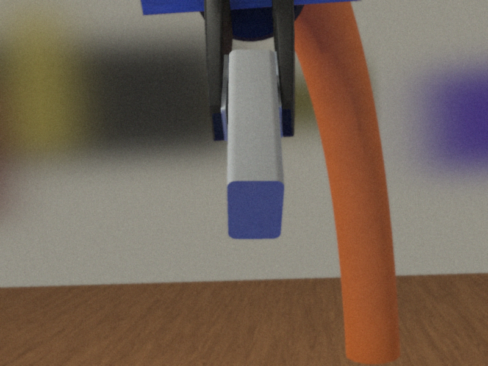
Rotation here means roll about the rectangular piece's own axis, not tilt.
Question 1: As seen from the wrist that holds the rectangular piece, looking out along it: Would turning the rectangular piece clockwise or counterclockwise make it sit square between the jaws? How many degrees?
Clockwise, 4°

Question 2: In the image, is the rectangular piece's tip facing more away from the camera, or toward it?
Toward

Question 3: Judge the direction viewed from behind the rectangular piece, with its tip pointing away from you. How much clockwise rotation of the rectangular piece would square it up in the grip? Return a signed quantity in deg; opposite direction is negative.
4

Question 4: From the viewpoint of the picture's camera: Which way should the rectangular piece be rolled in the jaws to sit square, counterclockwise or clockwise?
Counterclockwise

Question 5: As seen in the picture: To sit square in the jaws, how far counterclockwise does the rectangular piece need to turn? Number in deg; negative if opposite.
4
